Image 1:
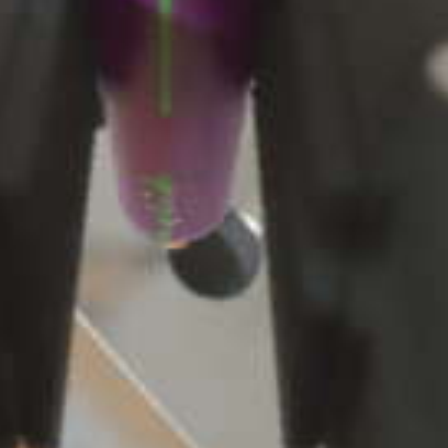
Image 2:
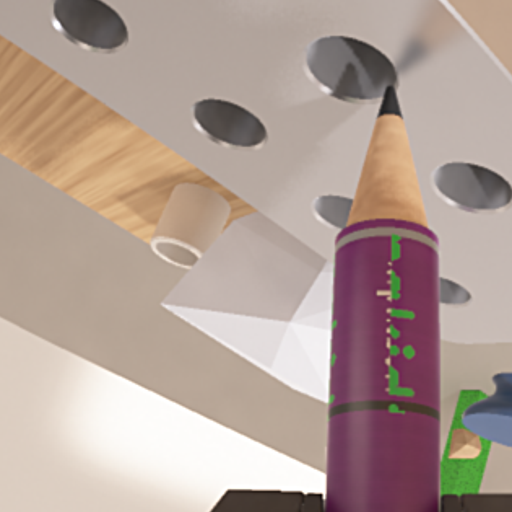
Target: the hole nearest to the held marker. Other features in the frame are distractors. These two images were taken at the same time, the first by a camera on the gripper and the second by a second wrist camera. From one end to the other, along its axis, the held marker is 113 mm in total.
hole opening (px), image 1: [216, 251]
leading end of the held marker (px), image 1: [173, 246]
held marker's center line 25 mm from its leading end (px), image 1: [174, 179]
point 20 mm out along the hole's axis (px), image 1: [275, 208]
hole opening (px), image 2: [349, 71]
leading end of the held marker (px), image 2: [390, 88]
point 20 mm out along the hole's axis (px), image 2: [295, 200]
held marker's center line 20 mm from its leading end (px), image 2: [387, 229]
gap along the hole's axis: 1 mm
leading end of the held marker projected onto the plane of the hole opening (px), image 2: [393, 80]
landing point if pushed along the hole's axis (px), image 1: [170, 249]

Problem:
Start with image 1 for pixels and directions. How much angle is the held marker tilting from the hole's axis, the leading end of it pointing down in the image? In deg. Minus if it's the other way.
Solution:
1

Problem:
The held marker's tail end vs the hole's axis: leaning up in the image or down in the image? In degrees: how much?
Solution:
1° up

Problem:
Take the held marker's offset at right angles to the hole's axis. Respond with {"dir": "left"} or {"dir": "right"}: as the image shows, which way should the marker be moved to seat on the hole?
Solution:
{"dir": "right"}

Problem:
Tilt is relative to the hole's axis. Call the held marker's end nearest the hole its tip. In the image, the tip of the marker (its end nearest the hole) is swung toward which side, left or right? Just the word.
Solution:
right

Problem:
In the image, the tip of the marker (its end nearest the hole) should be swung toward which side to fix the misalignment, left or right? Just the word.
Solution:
left
